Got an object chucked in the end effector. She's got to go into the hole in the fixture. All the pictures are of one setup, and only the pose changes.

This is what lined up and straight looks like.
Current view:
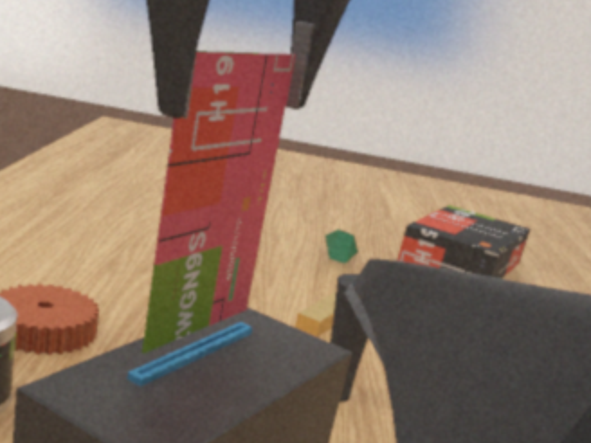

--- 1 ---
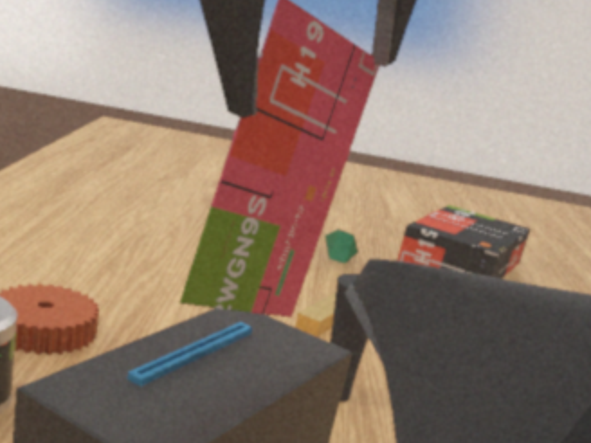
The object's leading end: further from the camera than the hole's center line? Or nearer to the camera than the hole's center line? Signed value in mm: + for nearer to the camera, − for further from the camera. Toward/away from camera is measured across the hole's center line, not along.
8
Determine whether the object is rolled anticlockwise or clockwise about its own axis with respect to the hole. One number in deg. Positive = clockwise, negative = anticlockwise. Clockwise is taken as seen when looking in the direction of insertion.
9
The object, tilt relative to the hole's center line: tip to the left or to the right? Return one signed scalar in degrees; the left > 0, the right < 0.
8

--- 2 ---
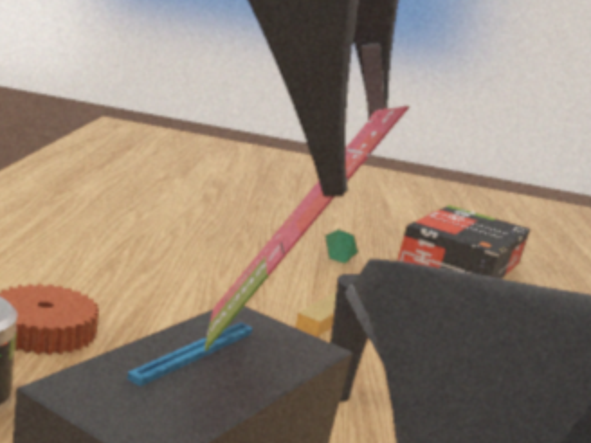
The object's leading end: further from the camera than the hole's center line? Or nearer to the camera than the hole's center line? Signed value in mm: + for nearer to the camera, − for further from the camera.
1
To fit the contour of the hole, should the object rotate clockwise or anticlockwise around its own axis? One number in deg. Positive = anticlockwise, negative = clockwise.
-30
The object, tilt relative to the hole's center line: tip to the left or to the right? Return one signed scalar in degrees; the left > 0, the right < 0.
29

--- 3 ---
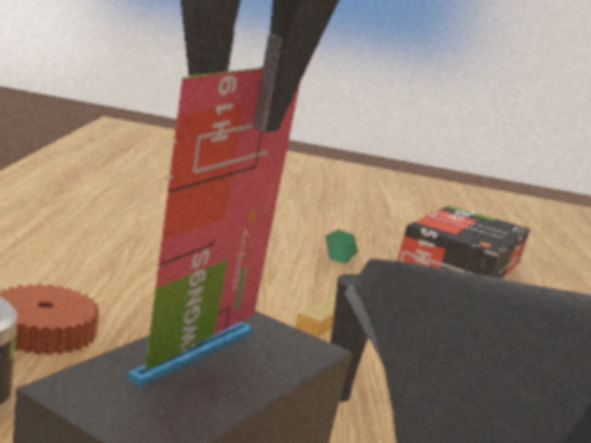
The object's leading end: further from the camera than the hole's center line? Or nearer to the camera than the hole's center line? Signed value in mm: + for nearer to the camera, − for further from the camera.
1
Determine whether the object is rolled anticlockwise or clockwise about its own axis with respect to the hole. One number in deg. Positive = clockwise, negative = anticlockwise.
1
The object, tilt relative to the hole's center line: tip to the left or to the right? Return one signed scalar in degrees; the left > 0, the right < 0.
0

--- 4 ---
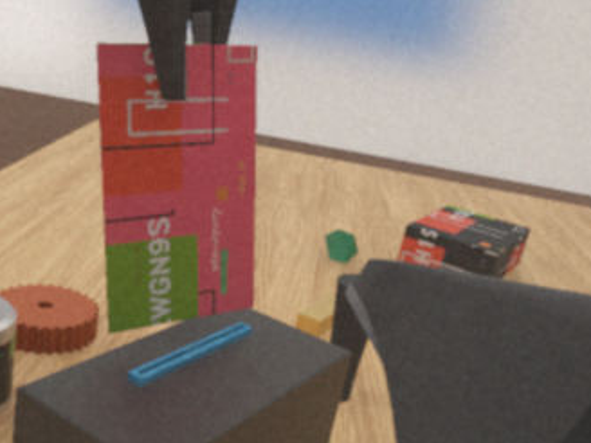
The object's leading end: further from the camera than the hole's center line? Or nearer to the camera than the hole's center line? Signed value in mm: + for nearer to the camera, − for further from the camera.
-7
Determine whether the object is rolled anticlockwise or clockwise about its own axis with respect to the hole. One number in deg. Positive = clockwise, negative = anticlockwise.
22
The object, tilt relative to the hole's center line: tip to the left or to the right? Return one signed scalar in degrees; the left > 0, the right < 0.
-9

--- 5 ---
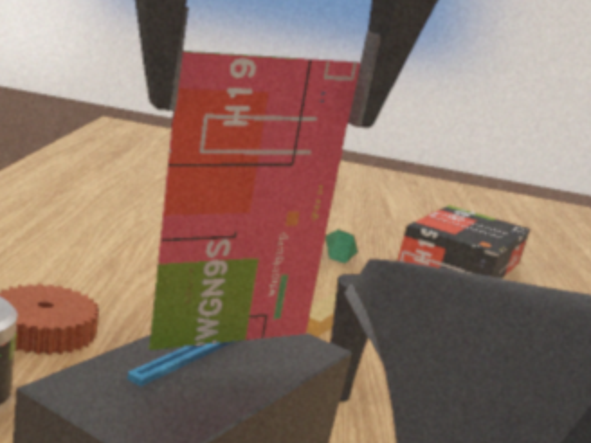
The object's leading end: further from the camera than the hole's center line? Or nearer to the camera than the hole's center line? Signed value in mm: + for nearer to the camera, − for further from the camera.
7
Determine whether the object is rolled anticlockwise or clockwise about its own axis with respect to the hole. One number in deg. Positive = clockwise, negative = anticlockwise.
29
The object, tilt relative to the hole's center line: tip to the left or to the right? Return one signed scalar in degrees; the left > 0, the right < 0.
-2

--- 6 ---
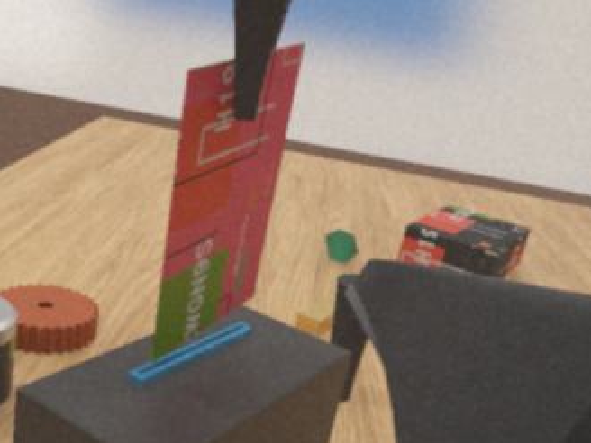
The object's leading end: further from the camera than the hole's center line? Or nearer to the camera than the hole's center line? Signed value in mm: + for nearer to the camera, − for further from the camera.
1
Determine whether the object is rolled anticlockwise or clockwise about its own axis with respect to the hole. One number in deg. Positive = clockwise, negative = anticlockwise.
-2
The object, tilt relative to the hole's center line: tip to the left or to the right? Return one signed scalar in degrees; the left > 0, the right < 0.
0

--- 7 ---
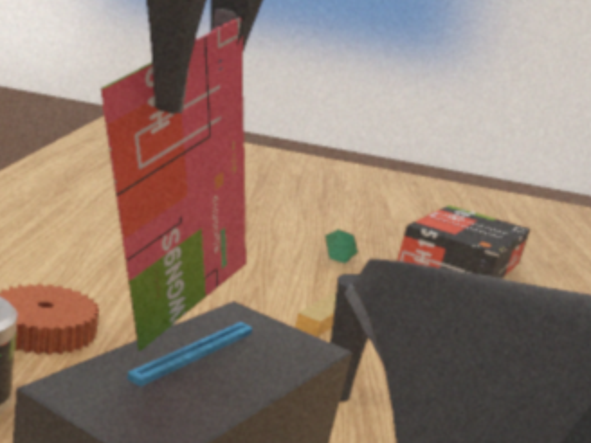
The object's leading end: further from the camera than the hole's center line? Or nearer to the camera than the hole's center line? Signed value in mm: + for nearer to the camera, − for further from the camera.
-8
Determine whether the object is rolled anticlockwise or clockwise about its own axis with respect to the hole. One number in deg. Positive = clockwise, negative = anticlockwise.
1
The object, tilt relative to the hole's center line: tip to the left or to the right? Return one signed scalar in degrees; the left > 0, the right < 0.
-10
